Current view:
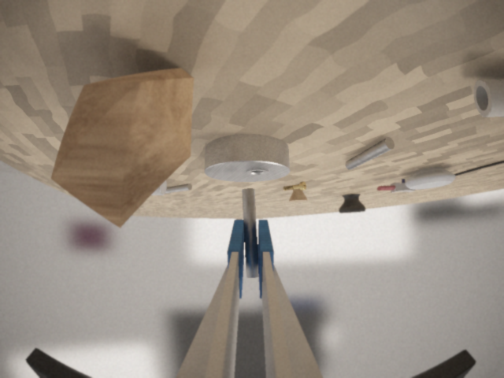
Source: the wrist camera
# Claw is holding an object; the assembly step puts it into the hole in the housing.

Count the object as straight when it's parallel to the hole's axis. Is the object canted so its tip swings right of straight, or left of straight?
Left

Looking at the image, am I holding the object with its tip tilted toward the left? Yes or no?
Yes

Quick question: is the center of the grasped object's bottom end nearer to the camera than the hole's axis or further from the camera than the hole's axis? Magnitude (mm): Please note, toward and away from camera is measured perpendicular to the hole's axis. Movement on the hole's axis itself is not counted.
Can't tell exactly from this view: somewhere between 8.0 mm nearer and 2.0 mm further. I'd look again from closer, or from another side.

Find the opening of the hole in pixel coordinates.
[257, 172]

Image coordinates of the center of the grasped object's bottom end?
[248, 189]

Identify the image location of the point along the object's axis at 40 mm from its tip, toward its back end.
[251, 260]

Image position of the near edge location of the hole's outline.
[257, 170]

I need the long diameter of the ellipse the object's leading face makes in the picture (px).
13 px

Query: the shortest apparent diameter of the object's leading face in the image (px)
2 px

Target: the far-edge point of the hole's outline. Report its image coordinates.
[257, 174]

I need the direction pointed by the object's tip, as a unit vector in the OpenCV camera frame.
[-0.05, -0.99, 0.16]

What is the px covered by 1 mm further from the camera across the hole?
0.4

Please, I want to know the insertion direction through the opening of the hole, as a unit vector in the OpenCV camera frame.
[-0.01, -0.99, 0.16]

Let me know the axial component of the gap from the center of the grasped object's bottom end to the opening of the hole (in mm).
9.7 mm

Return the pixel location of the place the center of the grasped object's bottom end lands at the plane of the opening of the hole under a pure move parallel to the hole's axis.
[248, 172]

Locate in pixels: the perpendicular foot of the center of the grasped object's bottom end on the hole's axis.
[257, 189]
